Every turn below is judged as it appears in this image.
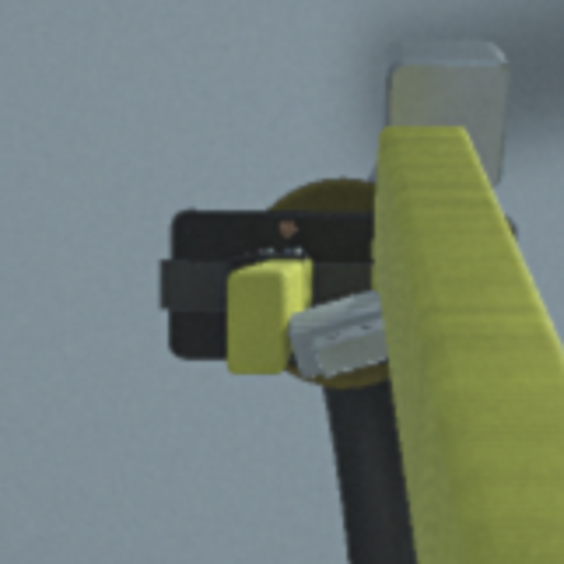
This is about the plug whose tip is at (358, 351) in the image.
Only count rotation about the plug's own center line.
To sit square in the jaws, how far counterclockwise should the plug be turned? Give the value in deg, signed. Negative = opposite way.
-17
